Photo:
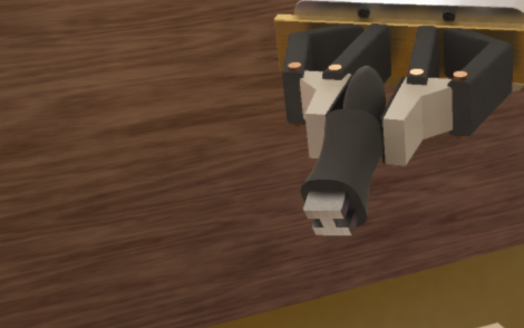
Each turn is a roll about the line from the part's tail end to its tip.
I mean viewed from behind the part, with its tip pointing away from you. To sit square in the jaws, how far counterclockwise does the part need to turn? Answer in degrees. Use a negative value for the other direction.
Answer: +8

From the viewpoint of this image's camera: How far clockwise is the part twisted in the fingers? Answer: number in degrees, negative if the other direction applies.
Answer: -8
